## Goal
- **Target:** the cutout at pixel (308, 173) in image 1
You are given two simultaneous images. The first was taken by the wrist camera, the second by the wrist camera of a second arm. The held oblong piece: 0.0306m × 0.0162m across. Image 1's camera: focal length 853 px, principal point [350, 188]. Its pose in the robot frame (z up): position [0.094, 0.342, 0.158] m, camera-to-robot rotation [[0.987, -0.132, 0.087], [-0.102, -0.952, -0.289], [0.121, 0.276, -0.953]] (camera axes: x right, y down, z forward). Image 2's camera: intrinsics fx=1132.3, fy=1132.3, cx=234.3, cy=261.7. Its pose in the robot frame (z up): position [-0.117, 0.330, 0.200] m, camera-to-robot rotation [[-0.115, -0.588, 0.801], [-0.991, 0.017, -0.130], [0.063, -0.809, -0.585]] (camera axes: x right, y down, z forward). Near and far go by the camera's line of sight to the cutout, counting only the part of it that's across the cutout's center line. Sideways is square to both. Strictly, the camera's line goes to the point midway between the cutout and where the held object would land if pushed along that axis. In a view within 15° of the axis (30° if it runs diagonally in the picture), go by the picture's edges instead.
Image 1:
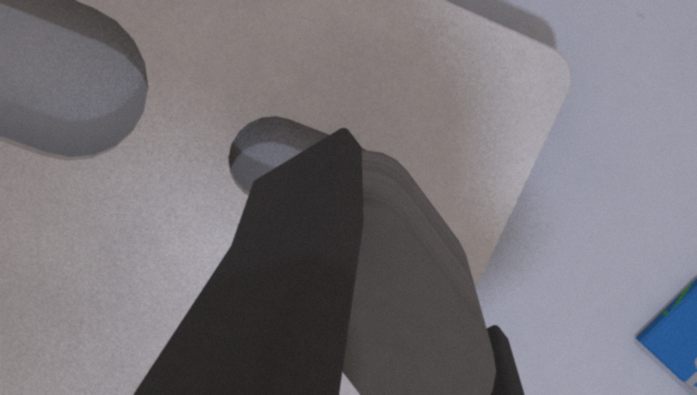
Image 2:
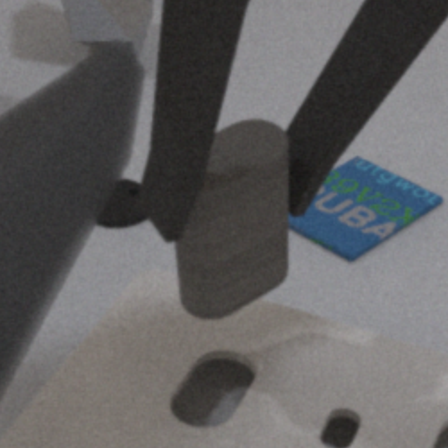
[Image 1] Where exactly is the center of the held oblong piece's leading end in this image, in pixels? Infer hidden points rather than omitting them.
[393, 233]
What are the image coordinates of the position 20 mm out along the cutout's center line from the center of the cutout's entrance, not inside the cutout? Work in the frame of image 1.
[317, 204]
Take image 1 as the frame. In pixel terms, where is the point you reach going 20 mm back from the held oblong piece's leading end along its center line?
[391, 266]
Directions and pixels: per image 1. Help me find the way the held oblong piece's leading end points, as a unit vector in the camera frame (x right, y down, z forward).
[0.06, -0.19, 0.98]
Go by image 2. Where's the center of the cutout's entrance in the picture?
[213, 387]
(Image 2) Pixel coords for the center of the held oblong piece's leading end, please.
[234, 282]
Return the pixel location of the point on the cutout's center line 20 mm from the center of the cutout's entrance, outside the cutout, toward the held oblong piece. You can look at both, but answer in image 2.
[217, 327]
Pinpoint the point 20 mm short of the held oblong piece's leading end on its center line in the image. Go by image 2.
[231, 227]
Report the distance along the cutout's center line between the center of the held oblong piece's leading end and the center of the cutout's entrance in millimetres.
25.2 mm
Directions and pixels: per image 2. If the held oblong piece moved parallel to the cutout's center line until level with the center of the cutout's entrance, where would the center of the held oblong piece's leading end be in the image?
[228, 357]
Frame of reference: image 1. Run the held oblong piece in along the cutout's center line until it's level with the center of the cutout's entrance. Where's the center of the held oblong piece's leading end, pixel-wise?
[371, 191]
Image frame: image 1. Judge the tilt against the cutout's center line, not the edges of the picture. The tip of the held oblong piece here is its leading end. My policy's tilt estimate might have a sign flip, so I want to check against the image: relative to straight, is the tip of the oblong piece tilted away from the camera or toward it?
The tip is tilted away from the camera.
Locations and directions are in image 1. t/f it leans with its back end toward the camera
true
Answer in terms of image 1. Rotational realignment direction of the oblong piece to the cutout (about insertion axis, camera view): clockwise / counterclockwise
counterclockwise
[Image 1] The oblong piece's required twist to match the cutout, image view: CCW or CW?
CCW
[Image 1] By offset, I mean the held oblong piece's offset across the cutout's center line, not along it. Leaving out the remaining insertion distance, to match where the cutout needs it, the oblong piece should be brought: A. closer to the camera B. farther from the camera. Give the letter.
A
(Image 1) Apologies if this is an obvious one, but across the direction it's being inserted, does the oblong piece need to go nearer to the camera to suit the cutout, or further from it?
nearer
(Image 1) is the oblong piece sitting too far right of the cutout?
yes
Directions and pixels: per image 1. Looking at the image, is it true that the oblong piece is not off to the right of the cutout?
No
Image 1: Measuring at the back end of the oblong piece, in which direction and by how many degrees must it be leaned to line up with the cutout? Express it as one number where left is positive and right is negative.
-8°
